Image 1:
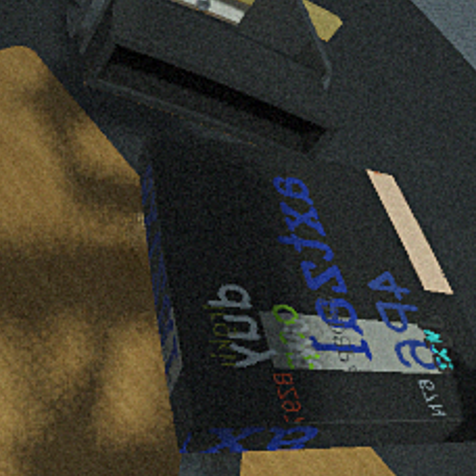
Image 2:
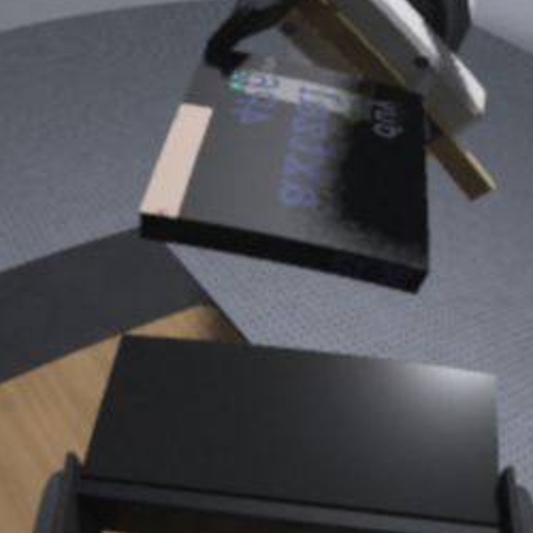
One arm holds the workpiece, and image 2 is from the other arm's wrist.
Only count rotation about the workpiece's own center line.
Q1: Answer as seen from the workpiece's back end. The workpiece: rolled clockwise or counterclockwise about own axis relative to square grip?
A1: clockwise
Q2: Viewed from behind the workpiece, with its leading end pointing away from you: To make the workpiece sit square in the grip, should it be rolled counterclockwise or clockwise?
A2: counterclockwise
